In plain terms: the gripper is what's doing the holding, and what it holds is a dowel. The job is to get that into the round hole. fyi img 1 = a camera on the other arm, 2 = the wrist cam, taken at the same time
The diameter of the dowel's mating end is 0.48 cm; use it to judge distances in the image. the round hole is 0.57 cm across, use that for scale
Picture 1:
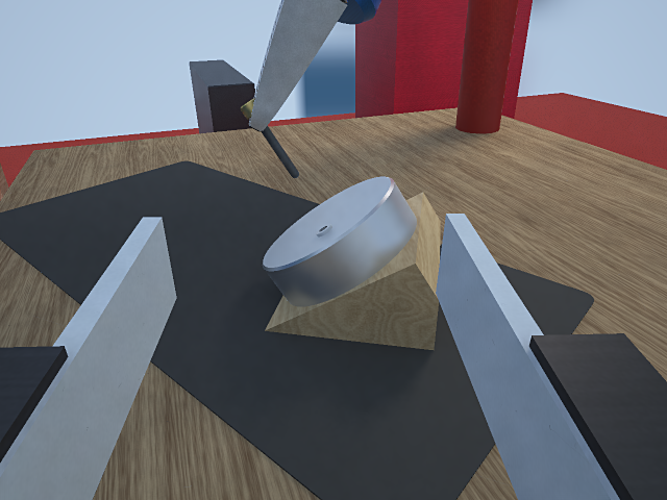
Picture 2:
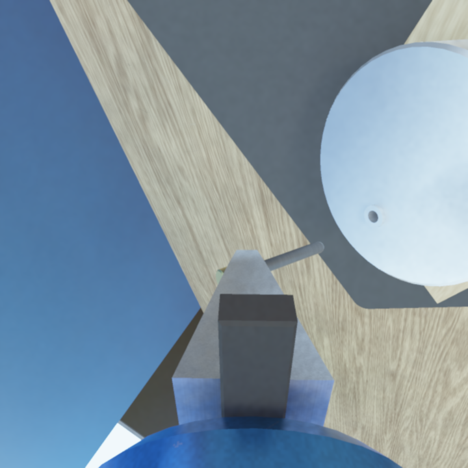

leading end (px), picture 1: (297, 177)
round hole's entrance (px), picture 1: (323, 228)
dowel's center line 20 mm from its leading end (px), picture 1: (276, 146)
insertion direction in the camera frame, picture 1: [0.54, 0.79, 0.30]
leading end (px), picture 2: (322, 245)
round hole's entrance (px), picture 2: (373, 216)
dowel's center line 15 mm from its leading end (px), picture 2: (292, 256)
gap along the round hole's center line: 32.7 mm
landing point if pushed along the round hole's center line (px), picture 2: (378, 225)
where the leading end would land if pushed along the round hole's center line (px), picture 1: (329, 225)
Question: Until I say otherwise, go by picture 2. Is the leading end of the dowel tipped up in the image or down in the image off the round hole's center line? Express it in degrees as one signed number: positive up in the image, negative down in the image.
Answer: 0
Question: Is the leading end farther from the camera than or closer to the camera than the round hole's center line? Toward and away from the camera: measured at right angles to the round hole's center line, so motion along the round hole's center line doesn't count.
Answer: closer
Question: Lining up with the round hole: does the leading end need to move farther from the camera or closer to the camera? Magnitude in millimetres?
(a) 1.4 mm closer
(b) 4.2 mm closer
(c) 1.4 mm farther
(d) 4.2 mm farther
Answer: c
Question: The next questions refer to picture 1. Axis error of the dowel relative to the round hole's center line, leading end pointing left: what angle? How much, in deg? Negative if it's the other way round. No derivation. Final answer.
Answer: 0
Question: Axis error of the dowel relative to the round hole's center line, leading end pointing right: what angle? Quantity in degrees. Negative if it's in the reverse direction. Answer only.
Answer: 0
